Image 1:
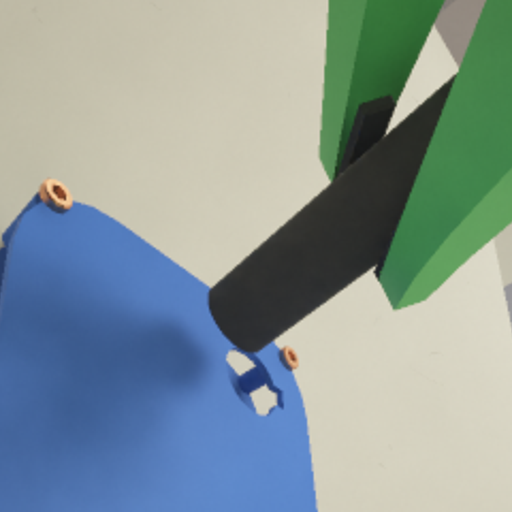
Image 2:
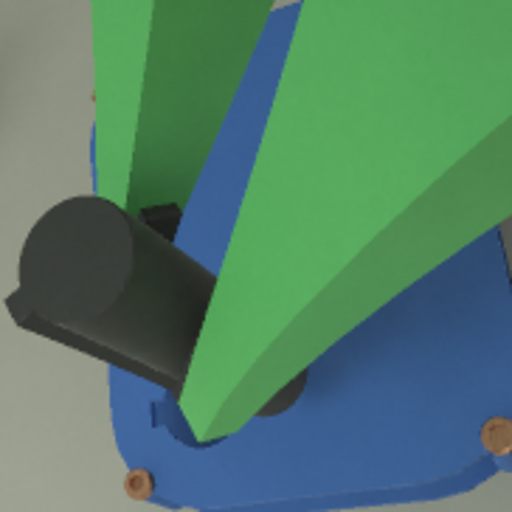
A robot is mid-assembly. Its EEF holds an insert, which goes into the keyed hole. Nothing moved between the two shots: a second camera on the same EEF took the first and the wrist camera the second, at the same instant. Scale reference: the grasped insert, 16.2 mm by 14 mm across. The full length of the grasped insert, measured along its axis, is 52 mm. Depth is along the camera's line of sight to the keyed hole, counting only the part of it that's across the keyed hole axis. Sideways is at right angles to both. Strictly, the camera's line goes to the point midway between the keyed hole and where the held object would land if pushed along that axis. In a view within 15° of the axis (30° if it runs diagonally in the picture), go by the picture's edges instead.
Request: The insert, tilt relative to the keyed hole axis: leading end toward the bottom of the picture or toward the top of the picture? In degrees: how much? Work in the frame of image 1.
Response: 4° down

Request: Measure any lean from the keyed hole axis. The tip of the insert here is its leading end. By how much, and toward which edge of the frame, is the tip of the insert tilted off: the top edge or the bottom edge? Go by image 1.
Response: 4° toward the bottom edge

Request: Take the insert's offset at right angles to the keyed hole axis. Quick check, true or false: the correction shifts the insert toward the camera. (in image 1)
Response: False

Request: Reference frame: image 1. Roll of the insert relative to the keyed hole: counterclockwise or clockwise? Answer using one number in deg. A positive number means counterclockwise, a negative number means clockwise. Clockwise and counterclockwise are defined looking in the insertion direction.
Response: 23

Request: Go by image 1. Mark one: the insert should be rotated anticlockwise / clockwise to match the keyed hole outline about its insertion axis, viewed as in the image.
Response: clockwise
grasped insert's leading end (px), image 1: (235, 320)
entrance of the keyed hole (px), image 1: (252, 380)
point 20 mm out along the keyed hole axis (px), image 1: (334, 331)
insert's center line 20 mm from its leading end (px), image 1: (325, 247)
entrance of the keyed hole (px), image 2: (202, 404)
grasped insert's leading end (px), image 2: (264, 371)
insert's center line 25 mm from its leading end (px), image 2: (192, 326)
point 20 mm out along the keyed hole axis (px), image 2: (141, 370)
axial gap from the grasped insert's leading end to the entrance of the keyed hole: 9 mm
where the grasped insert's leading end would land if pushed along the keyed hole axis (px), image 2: (287, 389)
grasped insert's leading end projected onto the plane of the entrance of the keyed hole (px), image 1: (198, 345)
